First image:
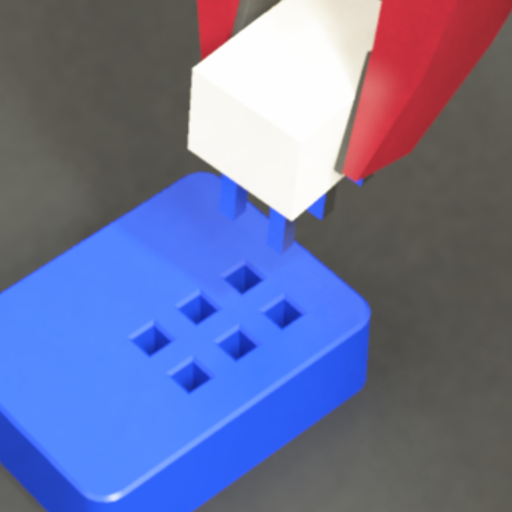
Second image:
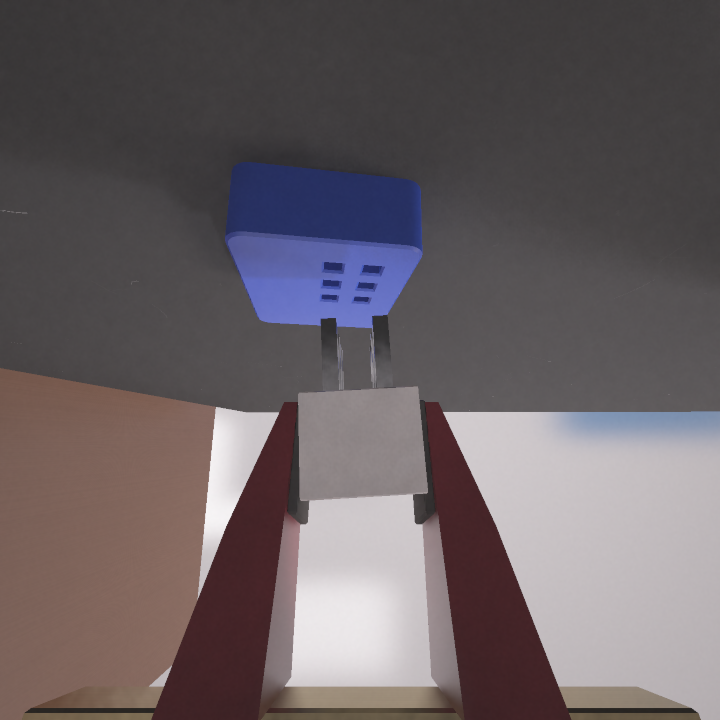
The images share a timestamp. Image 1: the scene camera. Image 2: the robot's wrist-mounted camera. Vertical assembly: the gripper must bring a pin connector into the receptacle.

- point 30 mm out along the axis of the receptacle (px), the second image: [346, 372]
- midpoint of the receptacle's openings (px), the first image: [217, 324]
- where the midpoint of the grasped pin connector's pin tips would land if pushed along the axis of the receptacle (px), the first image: [295, 272]
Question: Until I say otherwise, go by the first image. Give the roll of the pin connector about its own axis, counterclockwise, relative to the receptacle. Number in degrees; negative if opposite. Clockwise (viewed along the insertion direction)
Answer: 8
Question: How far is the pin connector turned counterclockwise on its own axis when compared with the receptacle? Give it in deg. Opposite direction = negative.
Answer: 8
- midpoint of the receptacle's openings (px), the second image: [348, 285]
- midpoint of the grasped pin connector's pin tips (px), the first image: [296, 193]
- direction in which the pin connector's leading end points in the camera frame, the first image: [-0.05, 0.63, 0.78]
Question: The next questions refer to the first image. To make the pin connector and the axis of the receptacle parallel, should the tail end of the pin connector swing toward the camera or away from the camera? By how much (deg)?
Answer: away, 1°
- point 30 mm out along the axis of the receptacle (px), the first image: [215, 224]
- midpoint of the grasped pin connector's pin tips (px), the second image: [355, 335]
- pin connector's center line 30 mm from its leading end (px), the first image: [310, 85]
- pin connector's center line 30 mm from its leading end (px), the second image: [361, 449]
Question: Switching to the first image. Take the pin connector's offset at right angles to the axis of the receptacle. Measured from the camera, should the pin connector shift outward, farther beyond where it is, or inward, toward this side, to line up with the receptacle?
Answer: Inward
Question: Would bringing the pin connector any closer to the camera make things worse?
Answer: No
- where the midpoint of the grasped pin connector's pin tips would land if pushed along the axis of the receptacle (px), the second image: [356, 255]
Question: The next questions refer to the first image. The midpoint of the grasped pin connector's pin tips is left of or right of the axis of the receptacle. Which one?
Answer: right
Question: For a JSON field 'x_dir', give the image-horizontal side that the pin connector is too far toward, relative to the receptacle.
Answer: right
